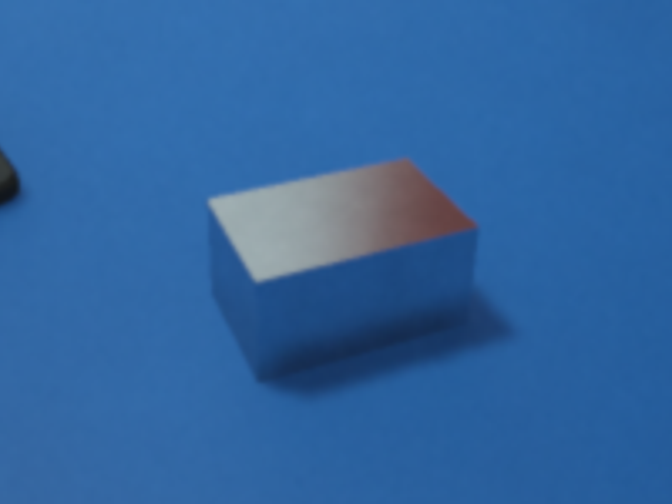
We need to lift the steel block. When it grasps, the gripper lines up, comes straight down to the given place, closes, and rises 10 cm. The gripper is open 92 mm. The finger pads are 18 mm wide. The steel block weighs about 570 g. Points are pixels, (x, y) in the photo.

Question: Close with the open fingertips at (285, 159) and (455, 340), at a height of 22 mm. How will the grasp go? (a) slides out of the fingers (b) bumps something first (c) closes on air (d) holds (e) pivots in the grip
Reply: d
